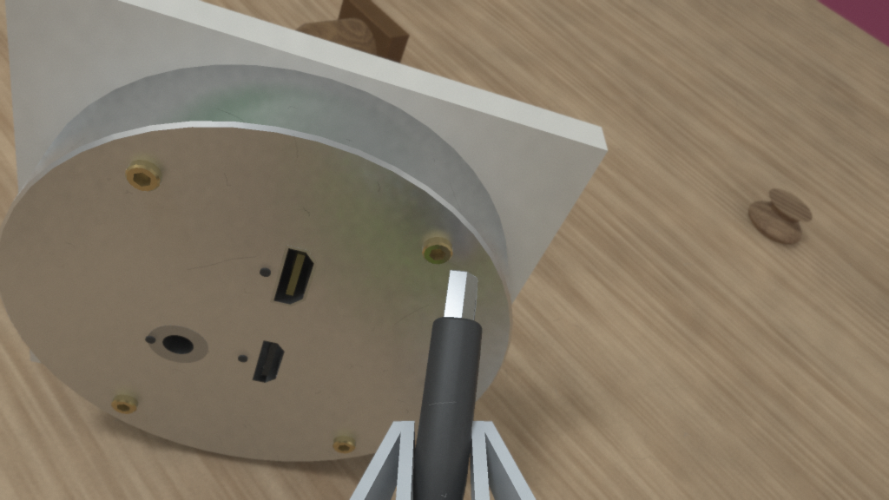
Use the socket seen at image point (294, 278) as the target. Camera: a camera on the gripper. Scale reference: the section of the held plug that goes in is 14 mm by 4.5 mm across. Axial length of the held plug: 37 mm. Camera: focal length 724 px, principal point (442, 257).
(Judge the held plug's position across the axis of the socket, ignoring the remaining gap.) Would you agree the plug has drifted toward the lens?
Yes
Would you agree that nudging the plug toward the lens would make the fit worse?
Yes
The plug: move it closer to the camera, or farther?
Farther
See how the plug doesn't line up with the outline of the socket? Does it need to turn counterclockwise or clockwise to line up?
clockwise
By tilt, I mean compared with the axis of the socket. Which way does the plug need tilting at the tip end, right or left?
Left
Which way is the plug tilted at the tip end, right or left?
Right
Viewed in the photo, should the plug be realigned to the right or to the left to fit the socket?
Left
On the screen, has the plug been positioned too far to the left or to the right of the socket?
It has been positioned too far to the right.
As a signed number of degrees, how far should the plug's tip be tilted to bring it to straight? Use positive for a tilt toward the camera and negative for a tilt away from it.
-21°
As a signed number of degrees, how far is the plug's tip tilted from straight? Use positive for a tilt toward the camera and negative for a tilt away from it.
+21°
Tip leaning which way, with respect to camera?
Toward the camera.
